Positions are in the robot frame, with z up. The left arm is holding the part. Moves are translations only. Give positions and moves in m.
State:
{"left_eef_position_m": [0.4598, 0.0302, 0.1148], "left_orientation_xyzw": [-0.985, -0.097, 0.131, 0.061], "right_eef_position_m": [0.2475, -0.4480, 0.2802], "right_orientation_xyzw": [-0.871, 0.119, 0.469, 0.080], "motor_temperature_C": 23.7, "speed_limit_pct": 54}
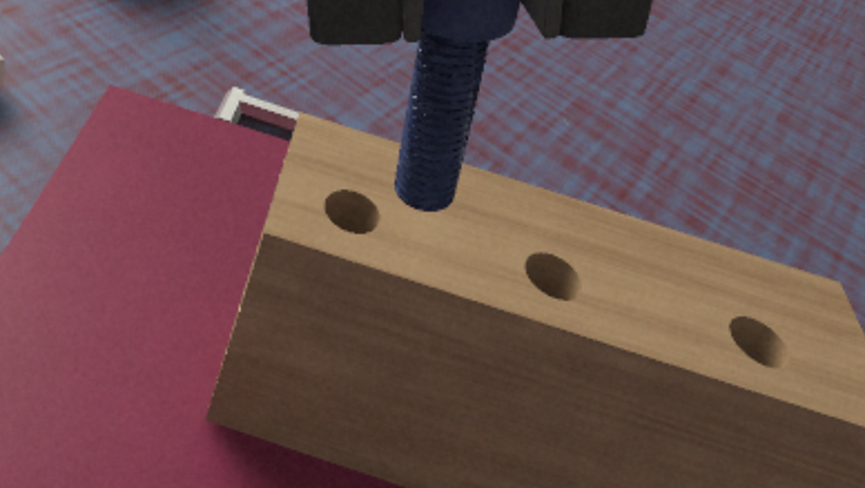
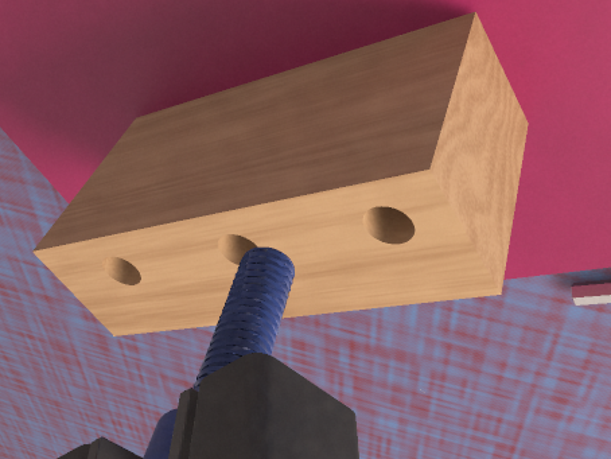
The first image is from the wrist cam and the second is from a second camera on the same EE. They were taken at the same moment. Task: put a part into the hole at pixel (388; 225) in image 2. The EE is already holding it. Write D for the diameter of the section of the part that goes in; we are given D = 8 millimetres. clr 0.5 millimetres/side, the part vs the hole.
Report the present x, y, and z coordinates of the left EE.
[0.4598, 0.0302, 0.1148]
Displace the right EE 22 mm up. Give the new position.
[0.2475, -0.4480, 0.3022]
